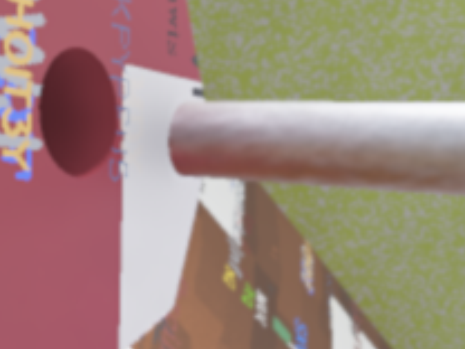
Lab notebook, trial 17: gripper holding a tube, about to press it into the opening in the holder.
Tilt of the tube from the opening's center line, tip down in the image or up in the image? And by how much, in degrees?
4 deg up

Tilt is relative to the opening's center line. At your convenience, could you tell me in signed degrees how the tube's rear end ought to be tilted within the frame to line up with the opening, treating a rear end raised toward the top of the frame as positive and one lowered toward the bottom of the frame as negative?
+4°
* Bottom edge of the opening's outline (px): [83, 177]
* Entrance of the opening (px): [80, 112]
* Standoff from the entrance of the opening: 4.1 mm
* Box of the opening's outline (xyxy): [38, 46, 117, 177]

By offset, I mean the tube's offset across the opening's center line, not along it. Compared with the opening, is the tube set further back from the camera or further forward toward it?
Further back
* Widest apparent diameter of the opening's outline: 131 px
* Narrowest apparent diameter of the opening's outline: 79 px
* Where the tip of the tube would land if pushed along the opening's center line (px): [154, 140]
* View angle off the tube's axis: 63 deg
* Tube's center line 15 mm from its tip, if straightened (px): [318, 133]
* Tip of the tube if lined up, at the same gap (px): [113, 110]

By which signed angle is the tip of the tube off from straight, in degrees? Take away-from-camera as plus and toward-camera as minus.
-3°

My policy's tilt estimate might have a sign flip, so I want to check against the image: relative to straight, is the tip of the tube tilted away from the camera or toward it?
The tip is tilted toward the camera.
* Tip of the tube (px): [186, 139]
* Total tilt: 5 deg
